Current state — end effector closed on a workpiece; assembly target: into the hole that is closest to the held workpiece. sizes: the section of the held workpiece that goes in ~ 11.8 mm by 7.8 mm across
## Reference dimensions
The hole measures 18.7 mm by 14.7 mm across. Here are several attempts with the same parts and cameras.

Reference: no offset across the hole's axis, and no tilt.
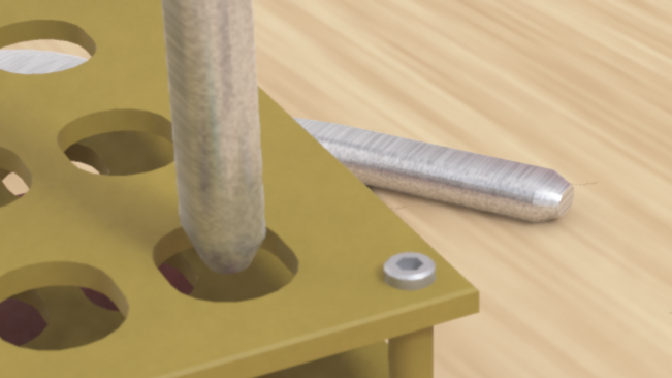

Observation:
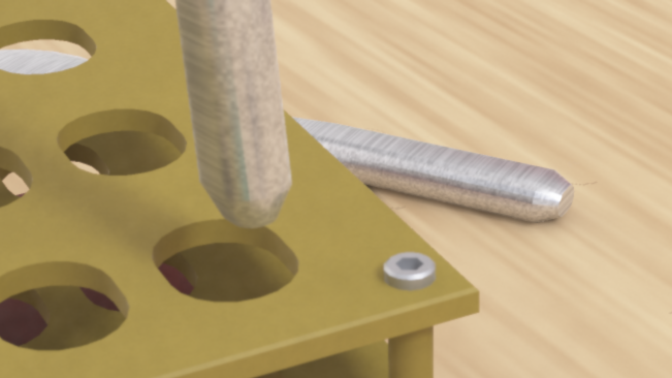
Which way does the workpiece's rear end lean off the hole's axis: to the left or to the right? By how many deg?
left, 3°

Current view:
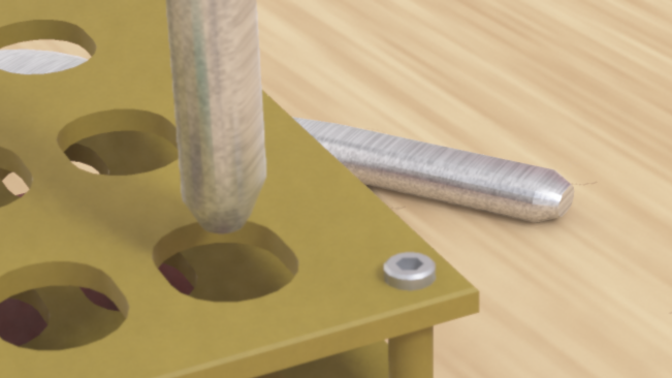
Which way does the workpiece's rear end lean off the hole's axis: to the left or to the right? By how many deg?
0°

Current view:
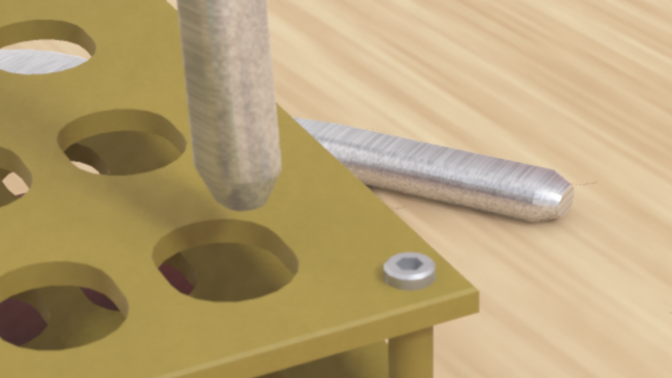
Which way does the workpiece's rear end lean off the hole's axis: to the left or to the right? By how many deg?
left, 2°

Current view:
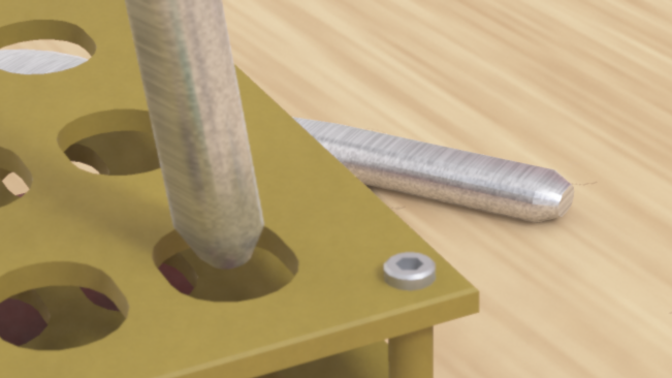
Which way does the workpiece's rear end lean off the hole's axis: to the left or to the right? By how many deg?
left, 6°

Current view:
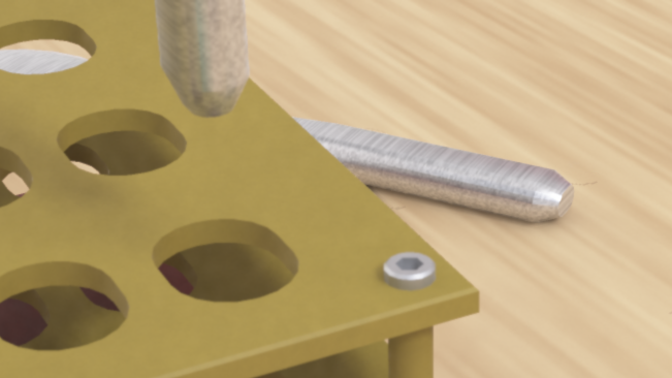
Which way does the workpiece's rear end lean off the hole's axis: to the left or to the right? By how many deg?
0°
